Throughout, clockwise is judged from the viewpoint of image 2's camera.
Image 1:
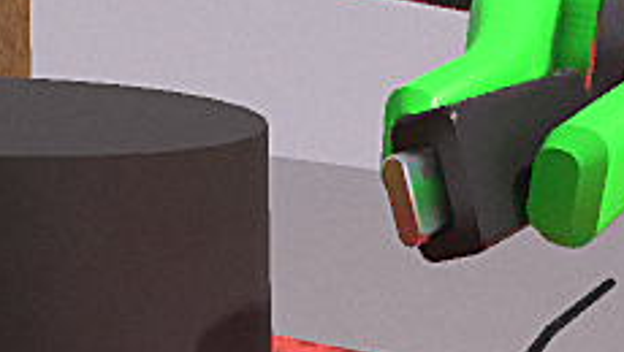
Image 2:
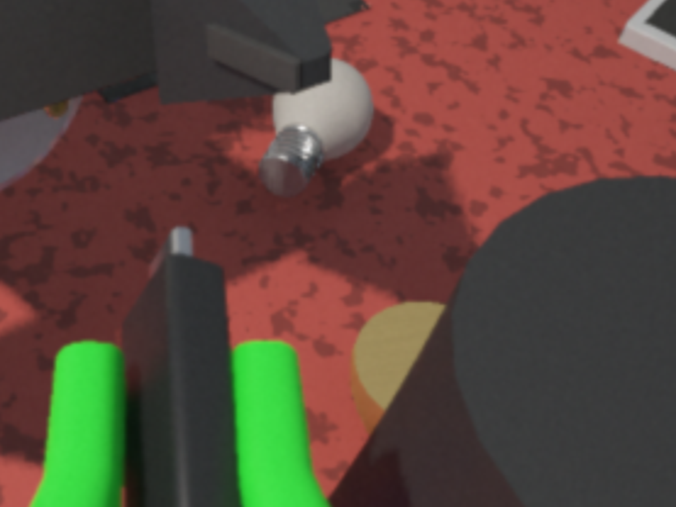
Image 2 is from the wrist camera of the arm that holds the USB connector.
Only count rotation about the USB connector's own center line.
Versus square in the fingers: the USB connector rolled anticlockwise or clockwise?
clockwise
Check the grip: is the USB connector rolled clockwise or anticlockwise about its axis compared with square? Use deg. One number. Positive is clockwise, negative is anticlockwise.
25
